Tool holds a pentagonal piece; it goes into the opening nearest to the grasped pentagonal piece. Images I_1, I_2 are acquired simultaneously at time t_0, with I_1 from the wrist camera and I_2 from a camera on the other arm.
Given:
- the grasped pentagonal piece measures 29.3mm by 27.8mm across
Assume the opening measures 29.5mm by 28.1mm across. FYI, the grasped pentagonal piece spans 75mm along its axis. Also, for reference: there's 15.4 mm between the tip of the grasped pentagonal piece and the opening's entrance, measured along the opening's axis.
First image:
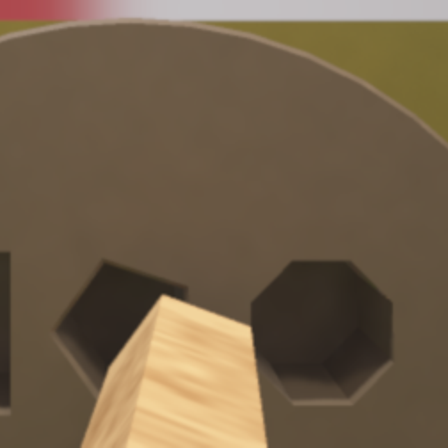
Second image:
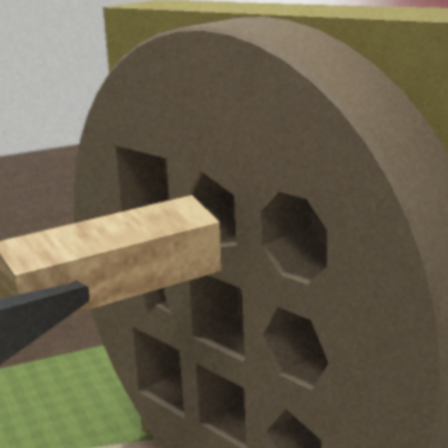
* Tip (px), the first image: (186, 371)
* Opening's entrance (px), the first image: (126, 332)
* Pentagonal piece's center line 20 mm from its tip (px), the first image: (183, 410)
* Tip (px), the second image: (200, 237)
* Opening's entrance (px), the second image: (211, 213)
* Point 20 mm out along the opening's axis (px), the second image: (170, 226)
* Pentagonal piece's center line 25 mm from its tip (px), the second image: (140, 253)
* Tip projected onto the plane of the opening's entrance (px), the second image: (232, 226)
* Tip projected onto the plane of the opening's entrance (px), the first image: (179, 345)

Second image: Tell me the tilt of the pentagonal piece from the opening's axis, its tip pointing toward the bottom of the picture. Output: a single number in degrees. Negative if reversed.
3.5

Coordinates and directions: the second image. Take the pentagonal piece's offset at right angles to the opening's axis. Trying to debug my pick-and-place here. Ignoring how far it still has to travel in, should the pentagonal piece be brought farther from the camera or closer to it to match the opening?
Farther

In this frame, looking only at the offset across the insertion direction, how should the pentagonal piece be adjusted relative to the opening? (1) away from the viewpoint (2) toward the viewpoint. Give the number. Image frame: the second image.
1

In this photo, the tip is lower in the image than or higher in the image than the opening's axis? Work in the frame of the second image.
Lower

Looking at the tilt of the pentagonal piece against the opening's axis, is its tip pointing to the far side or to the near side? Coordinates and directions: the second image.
Near side

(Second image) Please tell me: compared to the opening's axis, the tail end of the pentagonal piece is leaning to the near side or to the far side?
Far side

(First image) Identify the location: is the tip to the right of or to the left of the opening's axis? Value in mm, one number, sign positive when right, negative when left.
10.8
